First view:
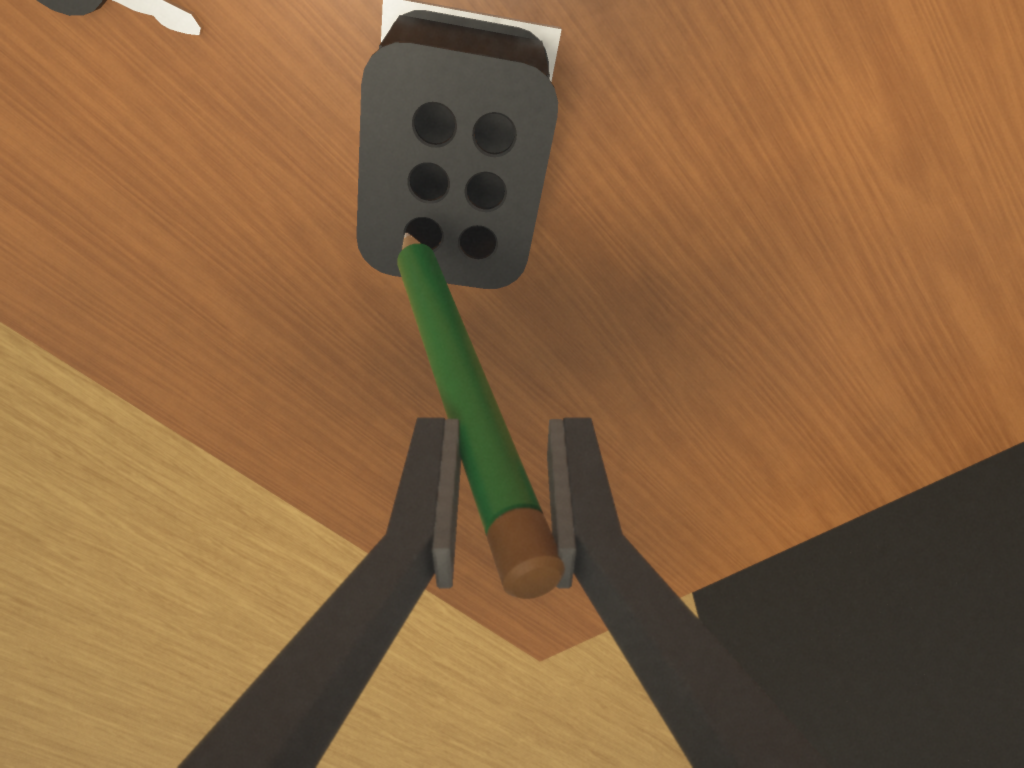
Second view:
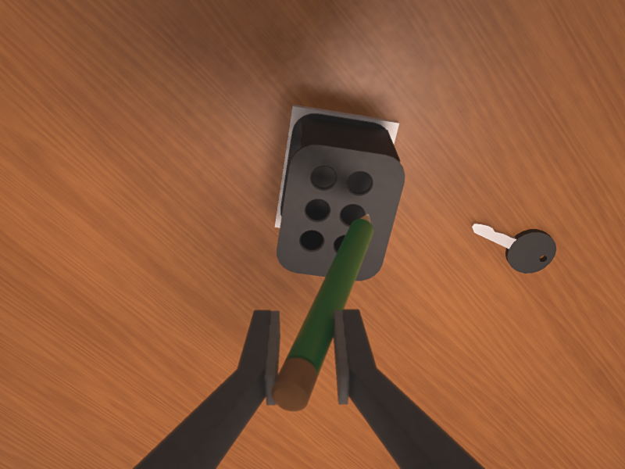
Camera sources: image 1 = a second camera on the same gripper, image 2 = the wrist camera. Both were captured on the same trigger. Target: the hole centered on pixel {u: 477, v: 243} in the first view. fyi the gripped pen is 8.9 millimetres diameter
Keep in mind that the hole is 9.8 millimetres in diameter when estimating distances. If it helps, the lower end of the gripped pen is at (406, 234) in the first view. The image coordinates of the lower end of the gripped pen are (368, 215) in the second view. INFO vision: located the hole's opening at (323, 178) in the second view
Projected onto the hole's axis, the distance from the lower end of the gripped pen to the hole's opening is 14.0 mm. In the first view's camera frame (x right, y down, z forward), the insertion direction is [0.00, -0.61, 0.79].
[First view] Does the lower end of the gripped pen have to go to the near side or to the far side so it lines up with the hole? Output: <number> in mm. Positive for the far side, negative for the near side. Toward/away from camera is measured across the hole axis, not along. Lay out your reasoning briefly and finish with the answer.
The first view: leading end at (406, 234), hole at (477, 243)
The second view: leading end at (368, 215), hole at (323, 178)
Let g be the gap along the axis, d the offset away from the first view's camera, and s the offset to the right in the first view
s ≈ -18.4 mm
In the first view it looks -1.0 mm out along the axis: 0.44 g + 0.89 d + 0.1 s = -1.0
In the second view it looks 15.4 mm out along the axis: 0.4 g - 0.88 d - 0.25 s = 15.4
Solving: g = 13.9 mm, d = -5.9 mm
So: 5.9
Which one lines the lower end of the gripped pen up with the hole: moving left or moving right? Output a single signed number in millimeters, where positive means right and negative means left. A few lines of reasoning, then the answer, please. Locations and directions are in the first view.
Leading end at (406, 234), hole at (477, 243)
Gap along the axis ≈ 14.0 mm
Pushed straight in, it lands at (412, 211)
Its miss has a component of 69.4 px left
Scale that way ≈ 3.77 px/mm
Offset = 69.4 / 3.77 = 18.4 mm
So: 18.4
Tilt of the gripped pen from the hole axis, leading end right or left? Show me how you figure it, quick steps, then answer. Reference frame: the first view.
Leading end at (406, 234)
50 mm back along its center line: (451, 353)
If it were straight, that would be at (376, 352)
The difference has a component of 73.8 px right
At about 5.32 px/mm, that's 73.8 / 5.32 = 13.9 mm
Its tail end leans asin(13.9 / 50) = 16° that way, so its leading end points left
So: Left
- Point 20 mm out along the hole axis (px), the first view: (475, 280)
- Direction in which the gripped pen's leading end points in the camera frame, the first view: [-0.28, -0.62, 0.74]
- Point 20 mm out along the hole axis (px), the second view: (325, 199)
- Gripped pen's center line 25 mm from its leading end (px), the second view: (355, 244)
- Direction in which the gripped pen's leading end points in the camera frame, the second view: [0.27, -0.44, 0.86]
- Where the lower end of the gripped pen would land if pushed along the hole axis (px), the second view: (364, 199)
